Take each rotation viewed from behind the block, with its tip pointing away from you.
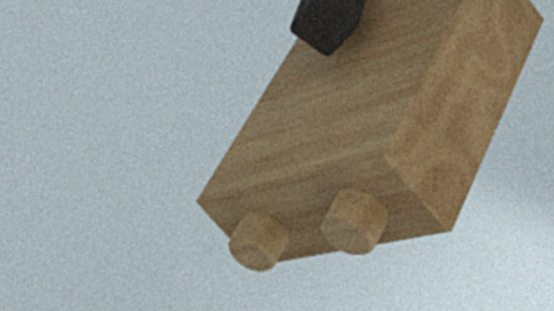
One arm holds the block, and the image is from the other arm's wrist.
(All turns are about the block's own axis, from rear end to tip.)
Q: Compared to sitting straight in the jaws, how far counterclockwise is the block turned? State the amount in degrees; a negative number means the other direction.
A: 17.4
